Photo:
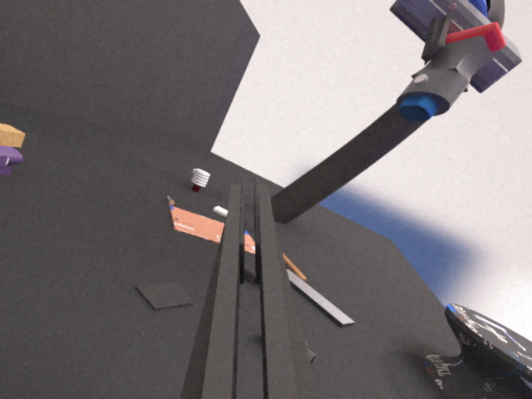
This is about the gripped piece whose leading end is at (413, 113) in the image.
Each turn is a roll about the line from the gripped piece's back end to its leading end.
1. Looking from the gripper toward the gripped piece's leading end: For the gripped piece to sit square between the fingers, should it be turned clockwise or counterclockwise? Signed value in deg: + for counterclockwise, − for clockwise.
-23

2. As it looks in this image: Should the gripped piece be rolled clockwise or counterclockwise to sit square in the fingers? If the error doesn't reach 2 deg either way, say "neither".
counterclockwise

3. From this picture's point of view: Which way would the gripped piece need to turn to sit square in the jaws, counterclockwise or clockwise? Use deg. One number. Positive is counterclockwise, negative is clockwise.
23

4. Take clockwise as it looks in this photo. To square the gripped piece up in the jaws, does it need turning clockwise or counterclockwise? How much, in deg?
counterclockwise, 23 deg
